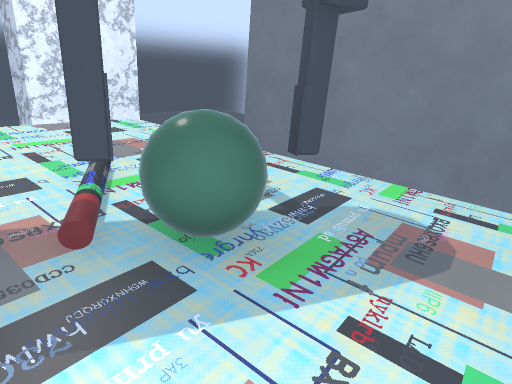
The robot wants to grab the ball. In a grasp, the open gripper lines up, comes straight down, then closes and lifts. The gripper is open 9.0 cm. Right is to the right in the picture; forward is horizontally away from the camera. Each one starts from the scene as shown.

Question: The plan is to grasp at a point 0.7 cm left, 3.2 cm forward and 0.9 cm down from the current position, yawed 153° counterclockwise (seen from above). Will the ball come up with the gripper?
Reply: Yes.

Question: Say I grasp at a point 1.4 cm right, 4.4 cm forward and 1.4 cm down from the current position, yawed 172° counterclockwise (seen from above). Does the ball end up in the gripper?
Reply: No

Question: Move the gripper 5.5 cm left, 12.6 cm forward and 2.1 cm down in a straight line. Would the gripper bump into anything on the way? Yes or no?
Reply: No

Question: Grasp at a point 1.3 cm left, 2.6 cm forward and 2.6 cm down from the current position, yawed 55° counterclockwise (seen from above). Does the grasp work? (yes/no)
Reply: yes

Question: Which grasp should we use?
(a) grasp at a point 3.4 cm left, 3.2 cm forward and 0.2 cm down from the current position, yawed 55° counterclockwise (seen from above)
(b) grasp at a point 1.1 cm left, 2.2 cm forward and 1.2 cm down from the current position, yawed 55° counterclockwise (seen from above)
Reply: (b)

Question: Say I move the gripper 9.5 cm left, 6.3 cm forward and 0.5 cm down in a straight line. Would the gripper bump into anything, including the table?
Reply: Yes
